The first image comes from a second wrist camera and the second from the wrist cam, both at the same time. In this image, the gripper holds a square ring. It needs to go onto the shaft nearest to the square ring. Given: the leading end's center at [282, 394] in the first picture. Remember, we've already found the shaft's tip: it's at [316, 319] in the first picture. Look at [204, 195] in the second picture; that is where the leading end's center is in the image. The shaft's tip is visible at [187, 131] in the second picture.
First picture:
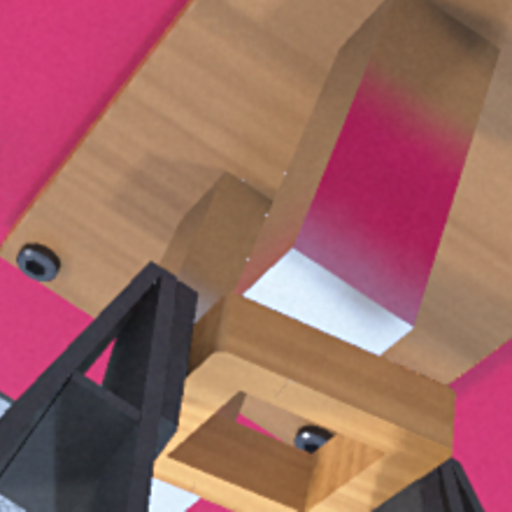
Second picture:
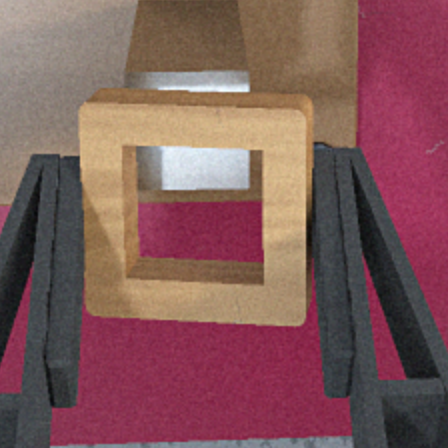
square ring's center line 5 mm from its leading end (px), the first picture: [274, 445]
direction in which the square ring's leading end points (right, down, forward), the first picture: [0.17, -0.68, 0.71]
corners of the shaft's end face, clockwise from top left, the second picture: [124, 72], [248, 70], [249, 188], [127, 190]
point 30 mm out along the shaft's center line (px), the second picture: [186, 226]
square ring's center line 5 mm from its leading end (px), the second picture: [194, 212]
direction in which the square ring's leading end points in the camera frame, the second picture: [0.12, -0.22, 0.97]
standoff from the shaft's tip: 11.8 mm
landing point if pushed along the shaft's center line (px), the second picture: [203, 160]
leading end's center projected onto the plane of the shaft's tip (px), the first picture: [320, 294]
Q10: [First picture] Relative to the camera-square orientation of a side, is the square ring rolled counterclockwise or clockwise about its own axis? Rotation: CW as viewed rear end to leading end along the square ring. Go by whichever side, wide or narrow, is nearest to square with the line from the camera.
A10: clockwise
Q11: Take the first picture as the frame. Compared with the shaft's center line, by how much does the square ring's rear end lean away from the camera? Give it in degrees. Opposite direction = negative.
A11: +3
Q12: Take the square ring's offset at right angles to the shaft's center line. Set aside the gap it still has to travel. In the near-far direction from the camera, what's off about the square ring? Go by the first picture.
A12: It's too near the camera.
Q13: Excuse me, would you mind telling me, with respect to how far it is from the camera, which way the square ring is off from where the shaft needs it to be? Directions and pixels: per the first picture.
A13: Too near the camera
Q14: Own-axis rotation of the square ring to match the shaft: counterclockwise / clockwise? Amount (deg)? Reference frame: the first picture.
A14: 0°
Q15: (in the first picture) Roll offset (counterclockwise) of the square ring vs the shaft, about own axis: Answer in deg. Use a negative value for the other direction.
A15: 0
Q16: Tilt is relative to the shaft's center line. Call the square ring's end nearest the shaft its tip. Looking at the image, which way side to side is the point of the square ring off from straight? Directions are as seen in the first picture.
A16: Left
